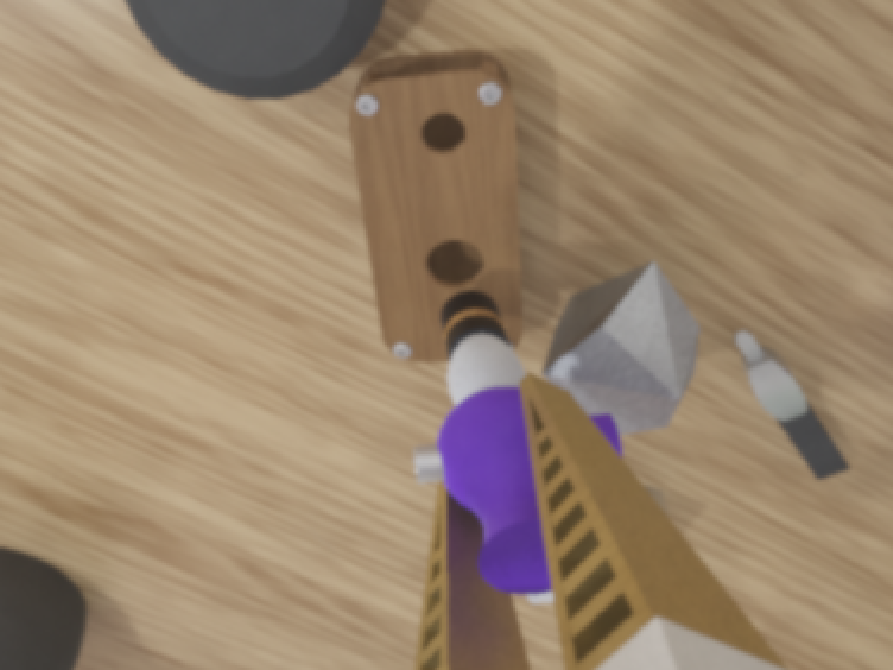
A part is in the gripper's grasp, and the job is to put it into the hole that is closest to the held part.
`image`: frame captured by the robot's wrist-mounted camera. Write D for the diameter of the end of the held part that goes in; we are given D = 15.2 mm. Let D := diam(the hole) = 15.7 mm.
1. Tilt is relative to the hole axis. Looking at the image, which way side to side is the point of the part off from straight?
Left
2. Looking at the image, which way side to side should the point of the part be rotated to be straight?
Right
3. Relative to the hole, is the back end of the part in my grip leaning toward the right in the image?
Yes
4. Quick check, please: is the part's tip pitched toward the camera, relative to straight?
No
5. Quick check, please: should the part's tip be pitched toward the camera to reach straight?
Yes
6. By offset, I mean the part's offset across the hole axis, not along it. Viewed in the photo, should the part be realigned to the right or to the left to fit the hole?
Left
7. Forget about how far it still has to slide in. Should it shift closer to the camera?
Yes
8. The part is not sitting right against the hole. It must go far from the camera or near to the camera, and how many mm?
Near to the camera, by 7.7 mm.
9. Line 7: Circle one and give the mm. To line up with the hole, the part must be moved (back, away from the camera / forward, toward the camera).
Forward, toward the camera, 7.7 mm
